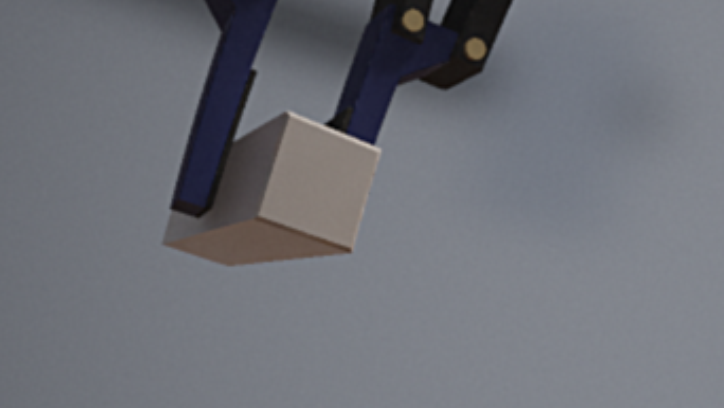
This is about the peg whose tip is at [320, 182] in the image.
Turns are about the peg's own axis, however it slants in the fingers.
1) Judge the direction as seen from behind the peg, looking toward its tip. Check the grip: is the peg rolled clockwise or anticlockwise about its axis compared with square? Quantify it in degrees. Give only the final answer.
0 degrees
